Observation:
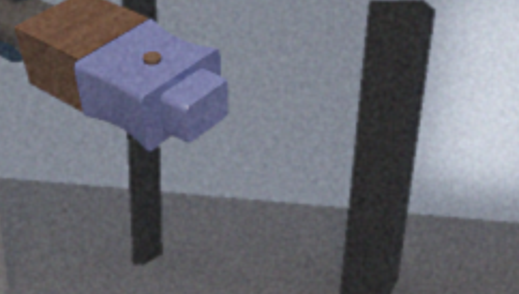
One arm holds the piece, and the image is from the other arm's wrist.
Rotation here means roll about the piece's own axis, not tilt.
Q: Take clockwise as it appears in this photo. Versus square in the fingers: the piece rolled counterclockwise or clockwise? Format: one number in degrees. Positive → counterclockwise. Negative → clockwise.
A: 24.5

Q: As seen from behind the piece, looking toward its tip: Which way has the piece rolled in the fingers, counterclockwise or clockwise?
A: clockwise

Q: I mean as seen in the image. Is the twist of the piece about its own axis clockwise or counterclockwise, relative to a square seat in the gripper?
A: counterclockwise

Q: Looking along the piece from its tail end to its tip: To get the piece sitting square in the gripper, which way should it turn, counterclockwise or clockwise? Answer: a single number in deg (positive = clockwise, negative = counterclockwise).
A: -24.5
